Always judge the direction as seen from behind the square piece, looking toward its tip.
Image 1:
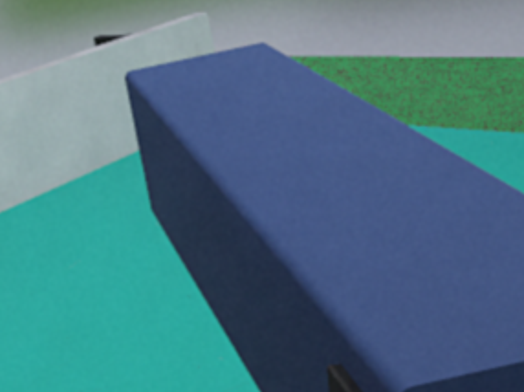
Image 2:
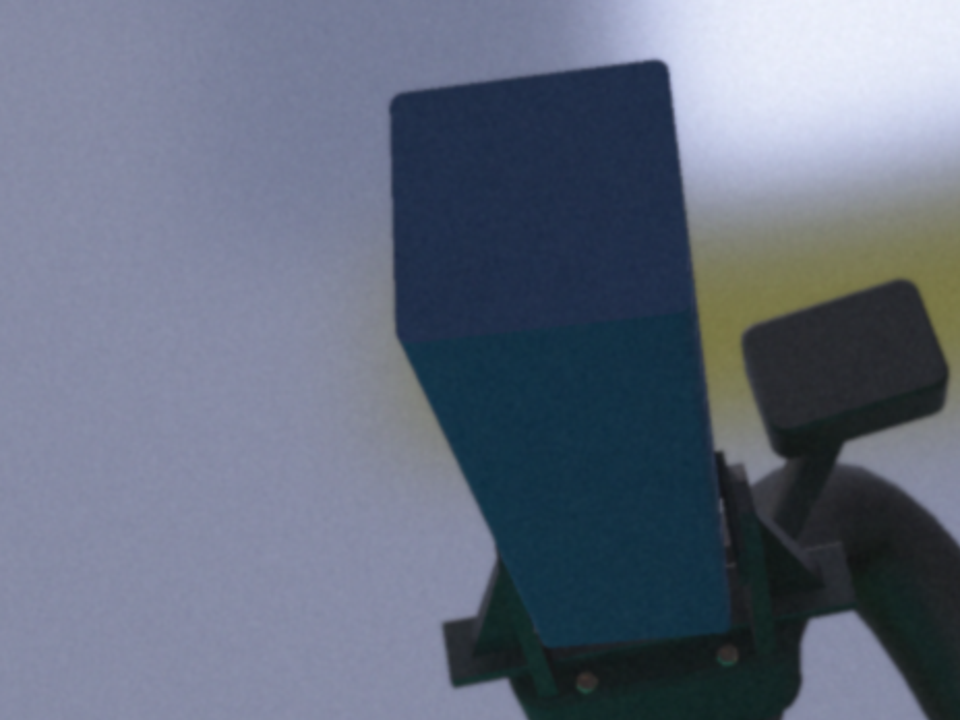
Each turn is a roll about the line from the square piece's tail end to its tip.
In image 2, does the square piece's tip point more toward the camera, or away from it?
Toward
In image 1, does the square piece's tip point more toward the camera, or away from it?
Away
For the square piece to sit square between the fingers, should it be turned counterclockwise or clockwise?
Clockwise
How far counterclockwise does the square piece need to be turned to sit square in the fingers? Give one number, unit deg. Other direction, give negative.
-6.4
